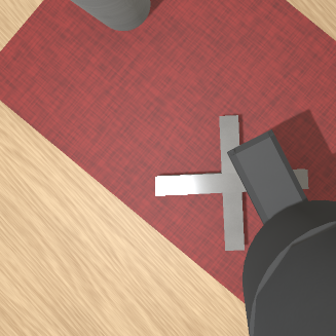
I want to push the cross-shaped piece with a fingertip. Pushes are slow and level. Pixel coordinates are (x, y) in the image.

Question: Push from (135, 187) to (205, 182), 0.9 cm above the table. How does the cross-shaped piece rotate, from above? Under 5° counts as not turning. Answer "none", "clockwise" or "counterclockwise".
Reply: none
